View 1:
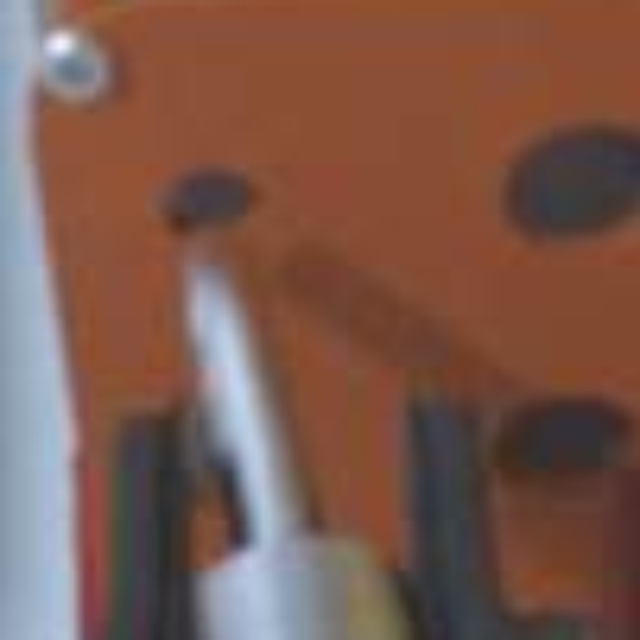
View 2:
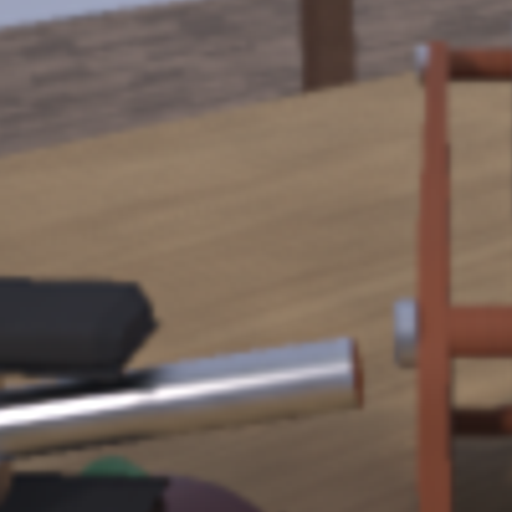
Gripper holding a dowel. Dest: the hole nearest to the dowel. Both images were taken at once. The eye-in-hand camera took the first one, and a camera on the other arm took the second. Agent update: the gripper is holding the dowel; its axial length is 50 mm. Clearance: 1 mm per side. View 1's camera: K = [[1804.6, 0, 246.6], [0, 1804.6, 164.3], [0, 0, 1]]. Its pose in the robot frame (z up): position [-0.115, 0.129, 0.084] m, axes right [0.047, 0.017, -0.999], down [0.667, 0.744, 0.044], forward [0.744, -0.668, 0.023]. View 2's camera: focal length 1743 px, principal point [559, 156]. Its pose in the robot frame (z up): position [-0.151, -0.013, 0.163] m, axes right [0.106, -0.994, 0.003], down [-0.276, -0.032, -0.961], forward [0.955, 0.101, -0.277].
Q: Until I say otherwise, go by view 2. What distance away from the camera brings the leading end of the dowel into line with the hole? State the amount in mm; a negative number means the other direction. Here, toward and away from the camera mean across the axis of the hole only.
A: -0.2

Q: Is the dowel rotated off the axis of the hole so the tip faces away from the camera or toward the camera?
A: Toward

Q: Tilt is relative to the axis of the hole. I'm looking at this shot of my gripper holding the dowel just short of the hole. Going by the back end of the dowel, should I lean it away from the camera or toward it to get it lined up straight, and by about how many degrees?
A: Toward the camera, 5°
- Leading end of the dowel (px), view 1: [217, 255]
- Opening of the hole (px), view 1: [213, 208]
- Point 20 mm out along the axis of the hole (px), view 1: [212, 358]
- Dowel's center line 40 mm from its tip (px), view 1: [295, 616]
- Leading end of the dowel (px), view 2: [357, 372]
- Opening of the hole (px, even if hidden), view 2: [421, 367]
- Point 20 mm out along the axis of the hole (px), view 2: [227, 372]
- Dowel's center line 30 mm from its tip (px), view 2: [73, 414]
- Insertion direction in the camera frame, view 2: [1.00, -0.01, 0.06]
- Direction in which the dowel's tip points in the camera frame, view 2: [0.99, -0.15, -0.01]
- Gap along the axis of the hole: 6.7 mm
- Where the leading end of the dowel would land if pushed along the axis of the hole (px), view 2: [421, 371]
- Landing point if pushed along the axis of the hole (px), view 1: [218, 208]
